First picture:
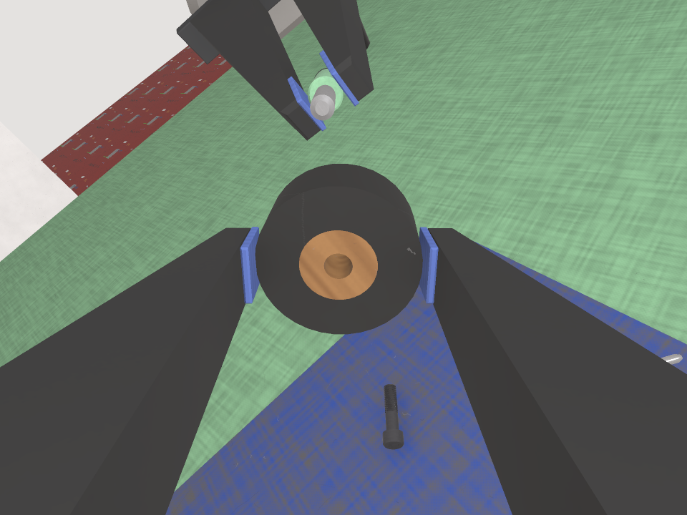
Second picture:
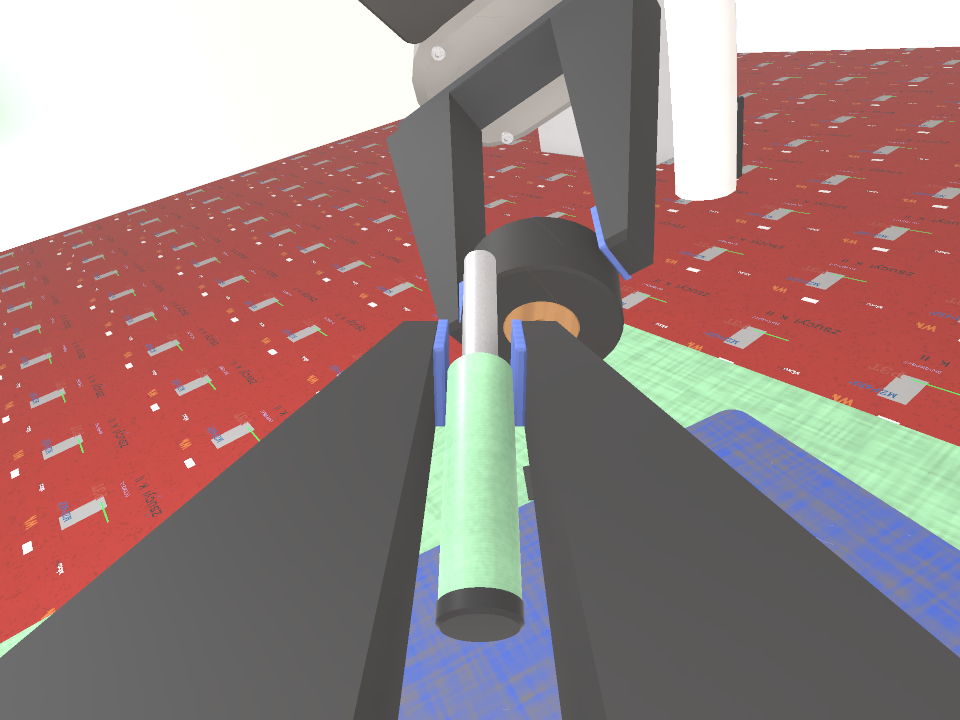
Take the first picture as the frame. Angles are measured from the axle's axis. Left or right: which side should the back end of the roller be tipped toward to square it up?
Right
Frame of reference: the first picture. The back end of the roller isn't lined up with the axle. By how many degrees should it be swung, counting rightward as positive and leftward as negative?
+3°
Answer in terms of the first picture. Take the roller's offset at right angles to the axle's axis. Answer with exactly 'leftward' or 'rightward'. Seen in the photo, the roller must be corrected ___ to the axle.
leftward
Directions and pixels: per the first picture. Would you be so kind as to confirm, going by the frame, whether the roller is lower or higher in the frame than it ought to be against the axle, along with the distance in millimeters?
Lower, 31 mm
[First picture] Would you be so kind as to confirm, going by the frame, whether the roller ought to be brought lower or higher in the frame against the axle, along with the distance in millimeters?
Higher, 31 mm
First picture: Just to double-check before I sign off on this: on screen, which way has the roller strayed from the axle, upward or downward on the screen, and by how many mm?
Downward, 31 mm
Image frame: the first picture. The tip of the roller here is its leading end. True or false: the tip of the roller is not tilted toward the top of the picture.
False
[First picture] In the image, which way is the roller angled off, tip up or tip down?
Tip up
